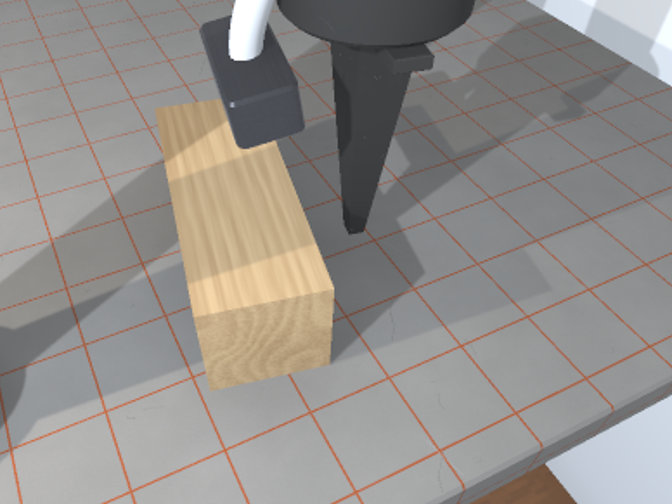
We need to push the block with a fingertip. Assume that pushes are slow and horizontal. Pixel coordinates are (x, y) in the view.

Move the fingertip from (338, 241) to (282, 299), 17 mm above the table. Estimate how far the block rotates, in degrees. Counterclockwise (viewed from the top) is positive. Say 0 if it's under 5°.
-15
